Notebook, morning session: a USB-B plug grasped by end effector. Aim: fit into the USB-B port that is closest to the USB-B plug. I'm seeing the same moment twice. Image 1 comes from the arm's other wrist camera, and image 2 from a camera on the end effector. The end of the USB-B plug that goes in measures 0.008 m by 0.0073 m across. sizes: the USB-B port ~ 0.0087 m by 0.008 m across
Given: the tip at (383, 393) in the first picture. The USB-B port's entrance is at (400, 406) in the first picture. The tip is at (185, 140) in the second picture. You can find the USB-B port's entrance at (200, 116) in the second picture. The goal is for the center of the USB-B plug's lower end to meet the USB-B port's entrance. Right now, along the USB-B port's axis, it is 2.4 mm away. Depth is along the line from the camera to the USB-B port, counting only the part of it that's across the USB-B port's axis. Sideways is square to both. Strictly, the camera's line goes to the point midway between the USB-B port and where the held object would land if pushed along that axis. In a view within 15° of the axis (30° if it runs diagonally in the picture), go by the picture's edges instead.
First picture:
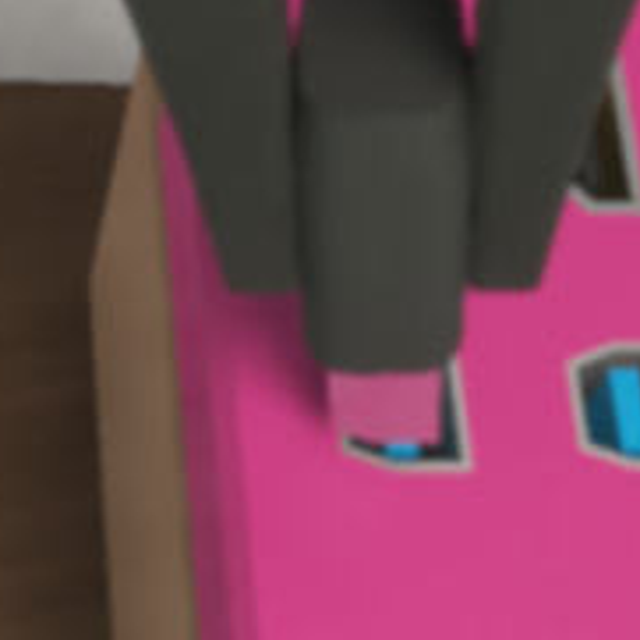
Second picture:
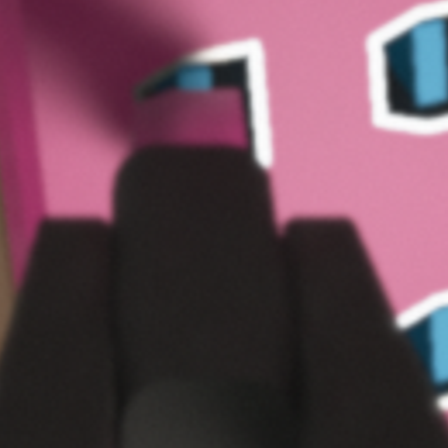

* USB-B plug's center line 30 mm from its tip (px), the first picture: (382, 134)
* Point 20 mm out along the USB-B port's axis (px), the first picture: (471, 269)
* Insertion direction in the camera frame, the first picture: [-0.20, 0.41, 0.89]
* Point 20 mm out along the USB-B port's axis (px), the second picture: (282, 269)
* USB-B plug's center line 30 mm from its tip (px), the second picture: (202, 374)
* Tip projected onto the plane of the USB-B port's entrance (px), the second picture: (176, 123)
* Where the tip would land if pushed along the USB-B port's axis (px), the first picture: (376, 408)
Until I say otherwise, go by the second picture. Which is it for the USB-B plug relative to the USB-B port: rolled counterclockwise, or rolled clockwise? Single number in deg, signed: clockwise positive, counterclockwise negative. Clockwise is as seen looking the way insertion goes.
6
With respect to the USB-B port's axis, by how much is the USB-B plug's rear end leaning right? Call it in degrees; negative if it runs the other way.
-10
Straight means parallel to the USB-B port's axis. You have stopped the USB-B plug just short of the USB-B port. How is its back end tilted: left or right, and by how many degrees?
Left, 10°
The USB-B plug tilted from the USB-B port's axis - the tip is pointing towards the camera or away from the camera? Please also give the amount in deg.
Away, 9 deg
